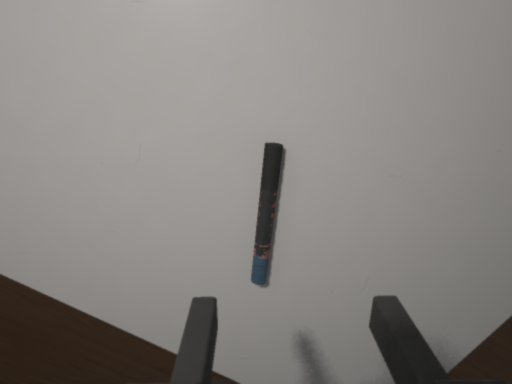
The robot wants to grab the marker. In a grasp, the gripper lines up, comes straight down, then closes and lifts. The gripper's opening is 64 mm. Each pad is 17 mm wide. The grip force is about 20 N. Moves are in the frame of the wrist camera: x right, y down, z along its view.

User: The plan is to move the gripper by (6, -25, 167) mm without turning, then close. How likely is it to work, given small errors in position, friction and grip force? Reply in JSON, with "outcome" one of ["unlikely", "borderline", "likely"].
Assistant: {"outcome": "borderline"}

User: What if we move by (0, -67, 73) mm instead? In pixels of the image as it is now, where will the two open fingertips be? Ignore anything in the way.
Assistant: (231, 165) and (329, 165)

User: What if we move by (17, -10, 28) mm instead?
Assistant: (258, 272) and (385, 271)

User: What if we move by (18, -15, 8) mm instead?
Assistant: (260, 271) and (403, 271)

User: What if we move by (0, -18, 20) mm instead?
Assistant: (222, 260) and (355, 259)

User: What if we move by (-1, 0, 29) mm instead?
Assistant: (222, 290) and (347, 290)

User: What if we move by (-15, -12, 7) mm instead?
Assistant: (186, 279) and (331, 278)
